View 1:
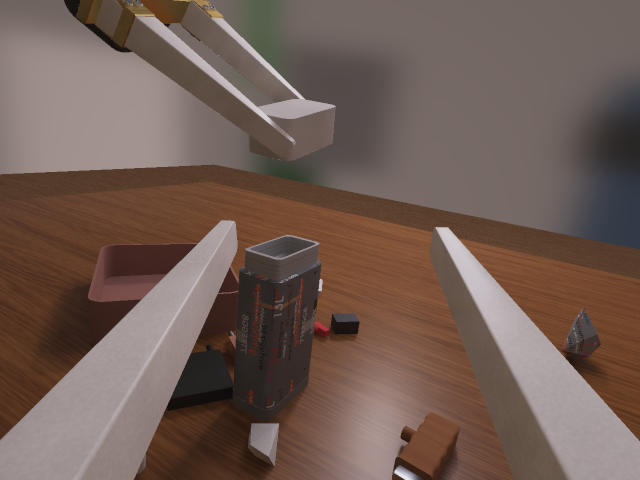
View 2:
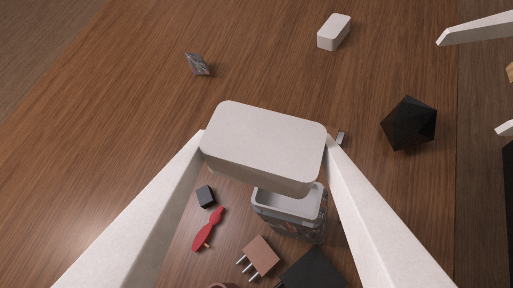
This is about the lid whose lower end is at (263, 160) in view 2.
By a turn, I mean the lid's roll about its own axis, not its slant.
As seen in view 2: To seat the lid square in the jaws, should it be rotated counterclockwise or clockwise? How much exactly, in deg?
counterclockwise, 15 degrees
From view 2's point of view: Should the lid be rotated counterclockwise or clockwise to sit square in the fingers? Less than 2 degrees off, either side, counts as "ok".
counterclockwise
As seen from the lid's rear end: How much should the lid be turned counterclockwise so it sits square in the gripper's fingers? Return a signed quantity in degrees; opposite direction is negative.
15
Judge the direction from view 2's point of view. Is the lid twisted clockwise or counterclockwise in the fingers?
clockwise
